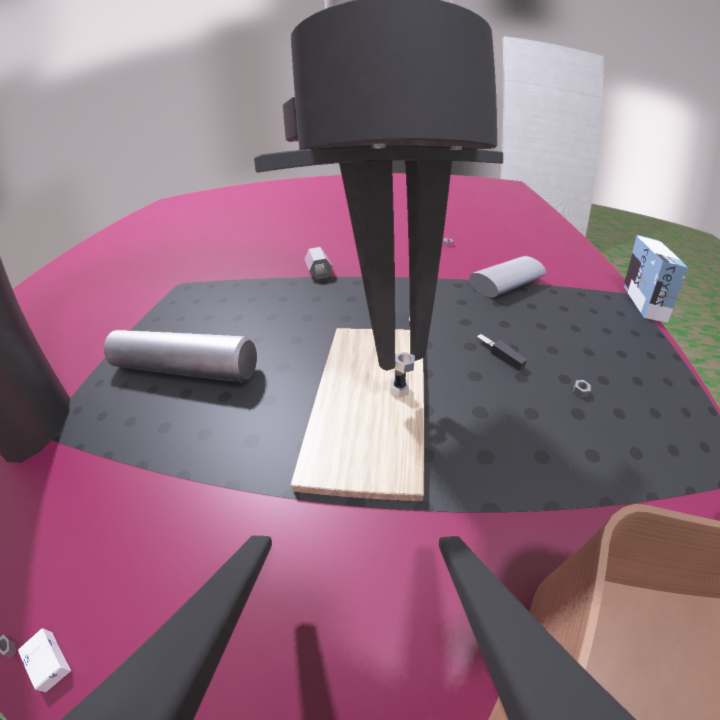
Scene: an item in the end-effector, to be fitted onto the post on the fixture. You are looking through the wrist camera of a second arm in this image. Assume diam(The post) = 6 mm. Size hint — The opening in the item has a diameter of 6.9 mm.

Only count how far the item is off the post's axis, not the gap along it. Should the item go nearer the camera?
No

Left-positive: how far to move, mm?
1.9 mm

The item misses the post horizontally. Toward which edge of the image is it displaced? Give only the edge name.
right

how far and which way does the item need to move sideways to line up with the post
1.9 mm left
